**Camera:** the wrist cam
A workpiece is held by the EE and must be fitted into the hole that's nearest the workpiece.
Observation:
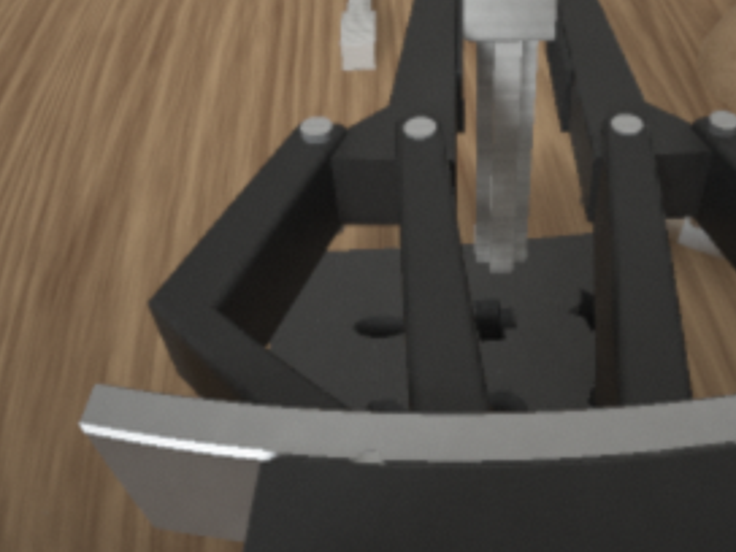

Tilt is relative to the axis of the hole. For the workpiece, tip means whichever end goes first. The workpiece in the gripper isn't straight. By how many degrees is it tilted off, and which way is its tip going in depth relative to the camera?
6°, tip toward the camera
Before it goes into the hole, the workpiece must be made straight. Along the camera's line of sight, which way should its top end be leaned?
Toward the camera
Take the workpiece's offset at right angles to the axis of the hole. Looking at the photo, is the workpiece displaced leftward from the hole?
No
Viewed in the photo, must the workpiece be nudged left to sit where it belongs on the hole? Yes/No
Yes
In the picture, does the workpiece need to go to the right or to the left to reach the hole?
It needs to go to the left.
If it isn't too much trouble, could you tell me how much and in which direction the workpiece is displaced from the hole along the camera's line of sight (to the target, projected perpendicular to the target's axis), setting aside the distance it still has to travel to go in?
3 mm away from the camera
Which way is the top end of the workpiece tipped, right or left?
It's tipped left.
